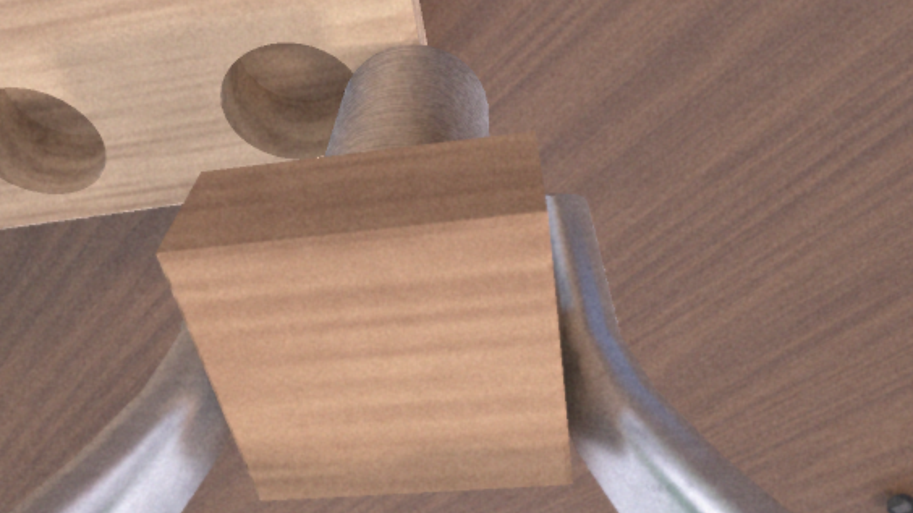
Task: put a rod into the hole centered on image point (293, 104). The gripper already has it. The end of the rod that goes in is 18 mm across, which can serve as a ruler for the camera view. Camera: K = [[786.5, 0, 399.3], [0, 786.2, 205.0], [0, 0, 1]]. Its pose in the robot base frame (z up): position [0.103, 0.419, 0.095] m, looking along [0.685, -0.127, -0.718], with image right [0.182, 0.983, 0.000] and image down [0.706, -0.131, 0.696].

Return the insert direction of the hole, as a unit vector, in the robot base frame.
[0.00, 0.00, -1.00]

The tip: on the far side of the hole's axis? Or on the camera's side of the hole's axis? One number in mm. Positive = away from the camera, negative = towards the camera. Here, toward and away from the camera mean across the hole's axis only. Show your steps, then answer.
Tip at (415, 109), hole at (293, 104)
Gap along the axis ≈ 1.8 mm
Pushed straight in, it lands at (415, 101)
Its miss has a component of 13.1 px towards the camera
Scale that way ≈ 6.4 px/mm
Offset = 13.1 / 6.4 = 2.0 mm
Answer: -2.0

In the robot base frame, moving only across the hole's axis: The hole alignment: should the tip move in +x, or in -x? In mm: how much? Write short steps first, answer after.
Move right ≈ -15.3 mm, along [0.28, 0.96, 0.00]
Move away from the camera ≈ 2.0 mm, along [0.96, -0.28, 0.00]
x: -15.3 × 0.28 + 2.0 × 0.96 = -2.4 mm
Answer: -x, 2.4 mm

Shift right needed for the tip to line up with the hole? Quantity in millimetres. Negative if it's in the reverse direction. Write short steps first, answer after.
Tip at (415, 109), hole at (293, 104)
Gap along the axis ≈ 1.8 mm
Pushed straight in, it lands at (415, 101)
Its miss has a component of 121.2 px right
Scale that way ≈ 7.95 px/mm
Offset = 121.2 / 7.95 = 15.2 mm
Answer: -15.2

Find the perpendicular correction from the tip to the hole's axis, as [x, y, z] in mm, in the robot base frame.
[-2.2, -15.2, 0.0]

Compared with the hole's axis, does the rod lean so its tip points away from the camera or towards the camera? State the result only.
Away

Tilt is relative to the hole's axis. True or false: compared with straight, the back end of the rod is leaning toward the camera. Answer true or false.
true

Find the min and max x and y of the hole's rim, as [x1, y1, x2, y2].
[220, 42, 365, 159]

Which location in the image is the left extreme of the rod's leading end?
(352, 102)

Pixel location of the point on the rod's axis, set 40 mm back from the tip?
(388, 325)

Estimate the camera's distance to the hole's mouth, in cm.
10.1 cm

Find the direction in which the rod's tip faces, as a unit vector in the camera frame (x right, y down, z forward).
[0.07, -0.54, 0.84]

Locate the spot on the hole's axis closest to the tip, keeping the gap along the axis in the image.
(291, 113)

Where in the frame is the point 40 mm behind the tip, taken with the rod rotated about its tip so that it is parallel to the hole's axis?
(421, 387)
